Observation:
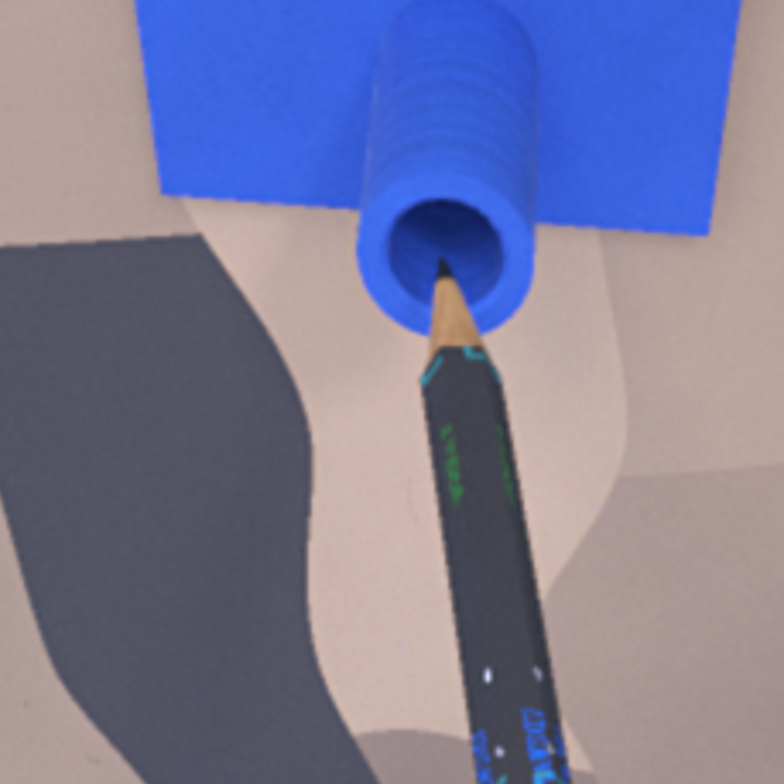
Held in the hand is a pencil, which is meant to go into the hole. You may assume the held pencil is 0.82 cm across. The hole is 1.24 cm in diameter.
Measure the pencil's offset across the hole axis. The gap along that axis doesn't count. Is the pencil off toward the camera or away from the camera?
toward the camera
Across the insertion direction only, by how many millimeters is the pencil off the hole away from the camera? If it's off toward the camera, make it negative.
-1.9 mm
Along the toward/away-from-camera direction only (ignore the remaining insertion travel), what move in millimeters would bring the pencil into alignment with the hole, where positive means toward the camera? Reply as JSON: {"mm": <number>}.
{"mm": -1.9}
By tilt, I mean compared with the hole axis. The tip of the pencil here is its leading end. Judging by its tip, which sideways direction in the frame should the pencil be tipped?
Right
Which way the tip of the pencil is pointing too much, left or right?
It points too much to the left.
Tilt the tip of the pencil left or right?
Right
